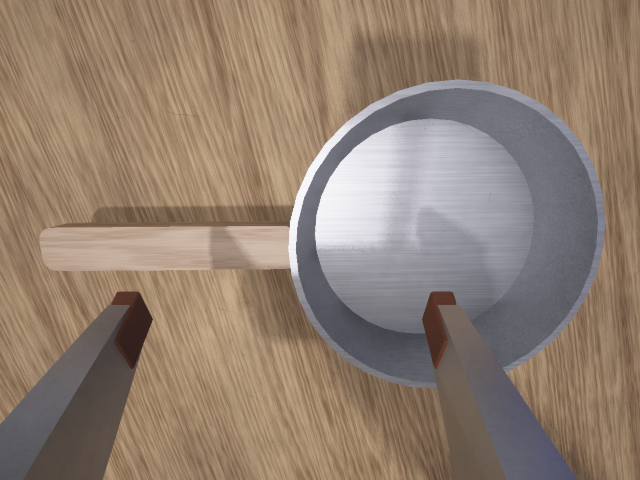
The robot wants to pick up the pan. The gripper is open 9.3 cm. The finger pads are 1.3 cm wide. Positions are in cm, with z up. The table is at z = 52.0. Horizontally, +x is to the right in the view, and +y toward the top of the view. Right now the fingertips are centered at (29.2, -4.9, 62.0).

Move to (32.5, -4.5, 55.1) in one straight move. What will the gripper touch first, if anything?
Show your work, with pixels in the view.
Path of the gripper's tip: (286, 305) to (360, 246)
Height above the table: 10.0 cm to 3.1 cm
After 6.4 cm, a finger hits the pan at (245, 263).
Answer: The pan
